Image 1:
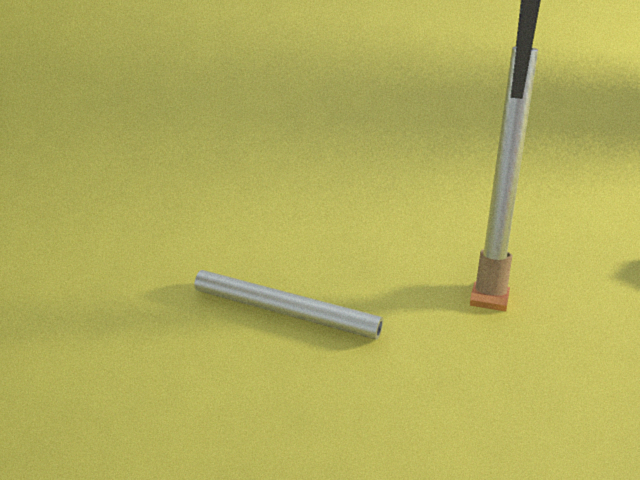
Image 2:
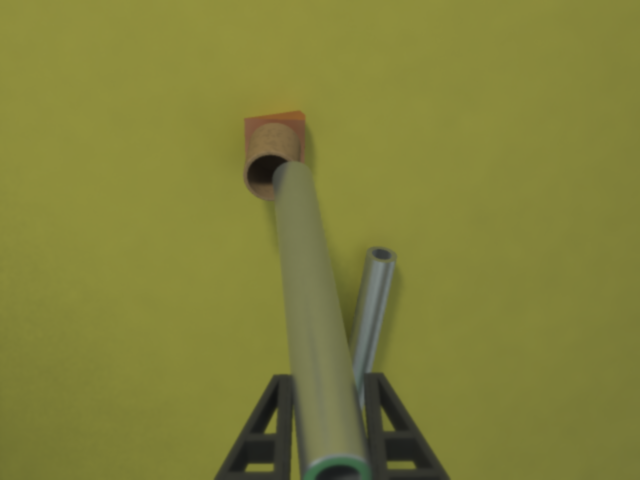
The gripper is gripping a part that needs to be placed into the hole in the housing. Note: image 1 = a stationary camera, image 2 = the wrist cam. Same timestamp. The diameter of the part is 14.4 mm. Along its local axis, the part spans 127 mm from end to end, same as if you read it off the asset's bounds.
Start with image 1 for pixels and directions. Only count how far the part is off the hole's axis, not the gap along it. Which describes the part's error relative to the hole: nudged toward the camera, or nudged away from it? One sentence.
It's nudged toward the camera.
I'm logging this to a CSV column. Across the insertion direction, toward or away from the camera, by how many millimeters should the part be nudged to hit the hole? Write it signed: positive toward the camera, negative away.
-7.6
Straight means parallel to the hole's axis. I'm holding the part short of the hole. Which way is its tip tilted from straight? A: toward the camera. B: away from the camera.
B
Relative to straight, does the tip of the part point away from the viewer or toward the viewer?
away
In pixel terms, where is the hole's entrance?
(496, 253)
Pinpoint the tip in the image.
(494, 255)
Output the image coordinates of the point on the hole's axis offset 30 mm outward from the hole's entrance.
(503, 207)
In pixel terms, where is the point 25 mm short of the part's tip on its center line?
(500, 217)
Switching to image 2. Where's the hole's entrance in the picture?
(271, 176)
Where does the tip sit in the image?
(292, 179)
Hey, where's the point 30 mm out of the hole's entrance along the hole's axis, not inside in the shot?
(266, 220)
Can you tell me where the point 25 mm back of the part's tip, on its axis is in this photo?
(298, 215)
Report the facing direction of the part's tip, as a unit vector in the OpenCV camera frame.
[-0.09, -0.54, 0.84]
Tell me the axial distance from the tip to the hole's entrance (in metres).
0.0008 m
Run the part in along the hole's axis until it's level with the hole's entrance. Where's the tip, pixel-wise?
(292, 178)
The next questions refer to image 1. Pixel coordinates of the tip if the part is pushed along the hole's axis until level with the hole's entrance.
(494, 256)
